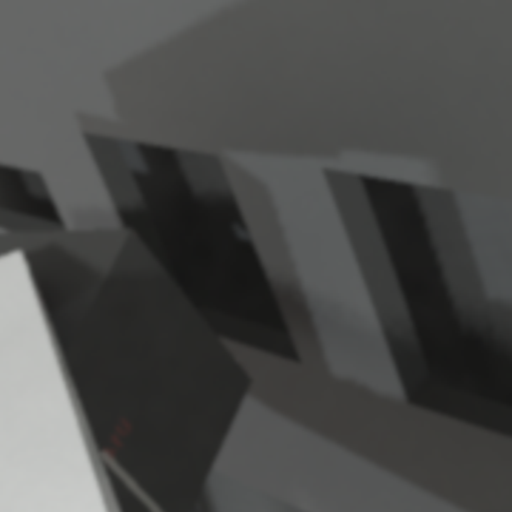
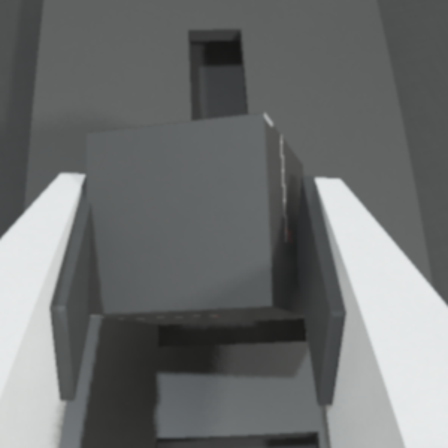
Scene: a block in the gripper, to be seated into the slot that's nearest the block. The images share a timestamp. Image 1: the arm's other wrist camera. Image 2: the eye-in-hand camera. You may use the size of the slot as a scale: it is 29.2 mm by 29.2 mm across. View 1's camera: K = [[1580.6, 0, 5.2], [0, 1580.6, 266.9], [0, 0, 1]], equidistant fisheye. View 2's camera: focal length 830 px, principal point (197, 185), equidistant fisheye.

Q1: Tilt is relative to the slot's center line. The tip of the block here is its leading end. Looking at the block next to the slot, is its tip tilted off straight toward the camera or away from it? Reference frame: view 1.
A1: Its tip is tilted off away from the camera.
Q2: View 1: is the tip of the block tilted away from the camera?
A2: yes
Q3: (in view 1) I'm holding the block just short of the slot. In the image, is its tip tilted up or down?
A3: Up
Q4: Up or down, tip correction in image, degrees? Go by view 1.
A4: Down 23.5°
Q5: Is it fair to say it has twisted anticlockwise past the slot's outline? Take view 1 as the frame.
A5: No
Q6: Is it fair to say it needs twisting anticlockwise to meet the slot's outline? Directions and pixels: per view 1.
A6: Yes
